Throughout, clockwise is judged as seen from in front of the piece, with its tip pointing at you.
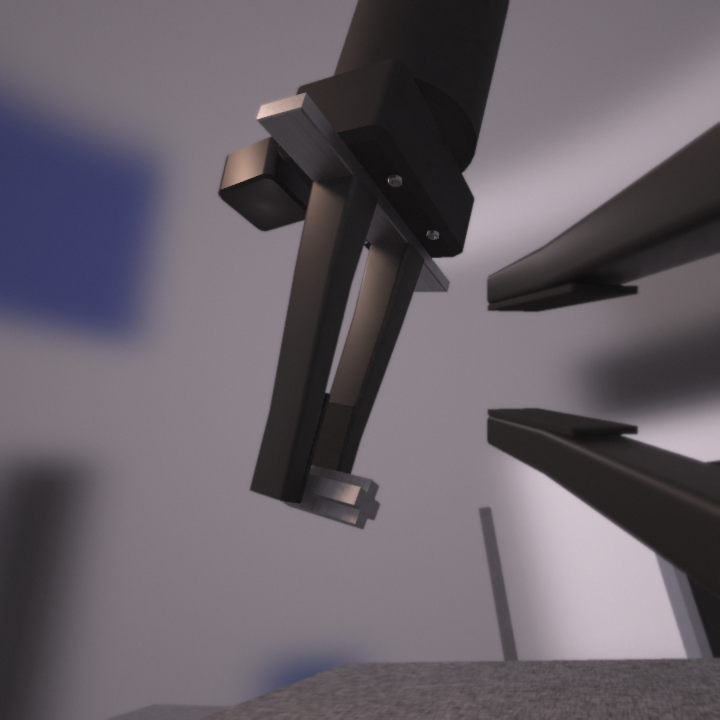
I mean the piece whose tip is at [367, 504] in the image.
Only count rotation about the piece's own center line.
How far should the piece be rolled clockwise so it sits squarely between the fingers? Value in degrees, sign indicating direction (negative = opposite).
-15
